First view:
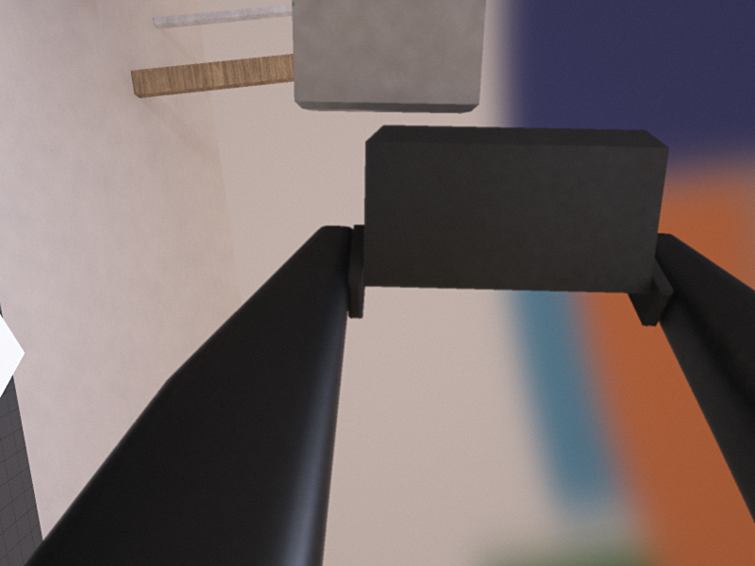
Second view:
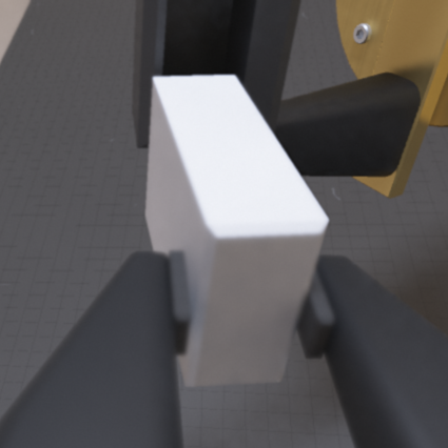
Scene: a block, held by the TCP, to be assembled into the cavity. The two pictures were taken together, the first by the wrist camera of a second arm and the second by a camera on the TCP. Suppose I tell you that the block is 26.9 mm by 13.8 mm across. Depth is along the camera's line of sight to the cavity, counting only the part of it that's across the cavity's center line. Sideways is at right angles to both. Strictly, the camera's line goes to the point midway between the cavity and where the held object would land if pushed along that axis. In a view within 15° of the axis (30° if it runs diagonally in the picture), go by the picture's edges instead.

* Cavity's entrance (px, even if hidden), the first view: [504, 132]
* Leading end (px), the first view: [386, 111]
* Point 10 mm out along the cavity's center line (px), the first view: [509, 63]
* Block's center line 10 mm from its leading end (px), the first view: [388, 42]
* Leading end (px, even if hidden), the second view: [185, 148]
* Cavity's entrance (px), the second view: [207, 38]
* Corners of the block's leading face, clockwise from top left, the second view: [157, 81], [226, 79], [209, 206], [149, 208]
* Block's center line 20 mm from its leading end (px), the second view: [207, 205]
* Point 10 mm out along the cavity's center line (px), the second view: [217, 59]
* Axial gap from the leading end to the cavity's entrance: 3 mm
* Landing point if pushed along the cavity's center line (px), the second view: [183, 141]
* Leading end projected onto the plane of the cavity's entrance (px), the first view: [386, 130]

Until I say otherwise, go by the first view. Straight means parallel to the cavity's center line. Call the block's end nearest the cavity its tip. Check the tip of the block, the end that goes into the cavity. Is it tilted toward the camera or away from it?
Away from it

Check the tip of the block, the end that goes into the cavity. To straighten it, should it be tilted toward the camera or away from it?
Toward the camera

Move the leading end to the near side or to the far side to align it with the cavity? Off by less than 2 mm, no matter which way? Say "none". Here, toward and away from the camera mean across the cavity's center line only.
none

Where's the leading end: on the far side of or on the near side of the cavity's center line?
Far side

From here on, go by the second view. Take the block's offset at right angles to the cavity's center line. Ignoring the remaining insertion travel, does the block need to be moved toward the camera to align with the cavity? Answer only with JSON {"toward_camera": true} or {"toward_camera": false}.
{"toward_camera": true}

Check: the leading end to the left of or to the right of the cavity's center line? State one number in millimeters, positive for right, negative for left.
-10
